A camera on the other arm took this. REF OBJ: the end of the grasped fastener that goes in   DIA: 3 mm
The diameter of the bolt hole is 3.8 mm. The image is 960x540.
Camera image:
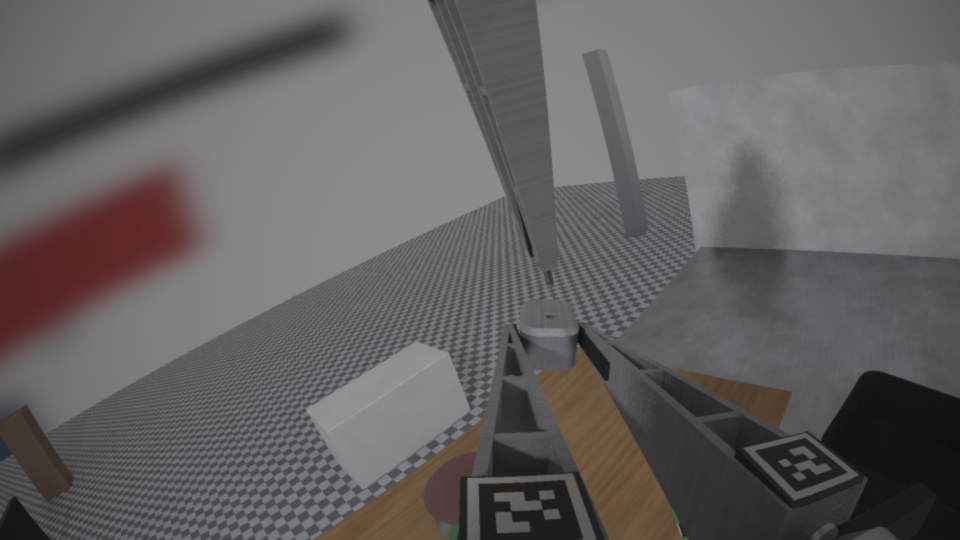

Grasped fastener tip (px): (550, 284)
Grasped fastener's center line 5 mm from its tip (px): (547, 272)
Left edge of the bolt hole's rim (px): (545, 315)
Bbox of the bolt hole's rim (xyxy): [545, 313, 555, 318]
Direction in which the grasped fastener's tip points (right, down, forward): [0.26, 0.82, 0.51]
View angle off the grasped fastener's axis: 55°
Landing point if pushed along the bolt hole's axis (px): (548, 313)
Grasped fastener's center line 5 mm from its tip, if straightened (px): (550, 271)

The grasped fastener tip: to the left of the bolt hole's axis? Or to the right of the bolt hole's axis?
Left

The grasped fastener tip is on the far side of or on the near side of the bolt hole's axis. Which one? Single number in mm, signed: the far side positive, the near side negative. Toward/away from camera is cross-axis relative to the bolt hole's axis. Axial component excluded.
+1.9

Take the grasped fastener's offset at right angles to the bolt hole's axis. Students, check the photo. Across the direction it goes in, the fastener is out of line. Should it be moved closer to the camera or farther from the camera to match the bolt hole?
Closer

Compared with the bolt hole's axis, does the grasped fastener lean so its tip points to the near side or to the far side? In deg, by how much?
Can't tell exactly from this view: probably between 6° to the near side and 26° to the far side. A closer look or another angle would help.

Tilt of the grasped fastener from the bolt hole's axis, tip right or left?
Right

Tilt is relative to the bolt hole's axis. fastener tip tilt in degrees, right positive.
11
